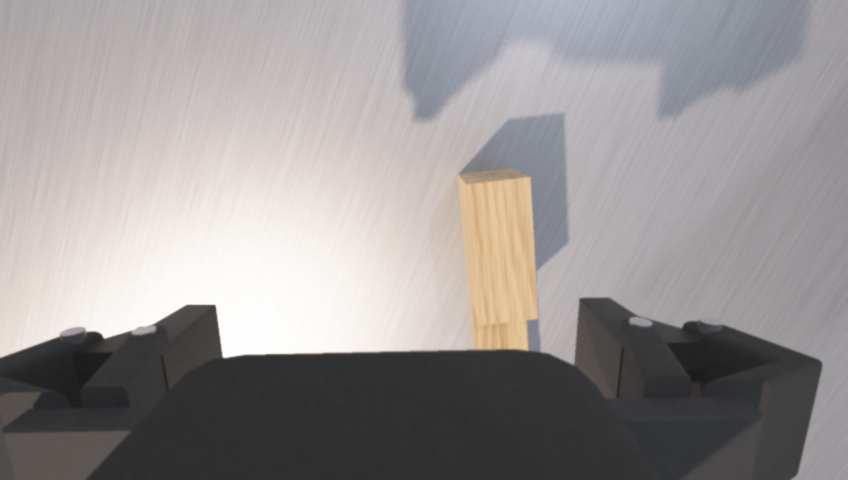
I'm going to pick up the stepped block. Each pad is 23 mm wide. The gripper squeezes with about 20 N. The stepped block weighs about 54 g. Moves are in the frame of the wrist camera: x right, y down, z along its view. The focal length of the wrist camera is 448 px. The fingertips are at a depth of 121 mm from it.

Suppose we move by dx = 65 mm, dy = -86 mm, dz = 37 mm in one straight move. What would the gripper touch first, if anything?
Nothing

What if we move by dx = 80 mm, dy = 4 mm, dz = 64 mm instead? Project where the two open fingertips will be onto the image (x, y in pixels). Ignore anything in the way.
[485, 317] and [716, 314]
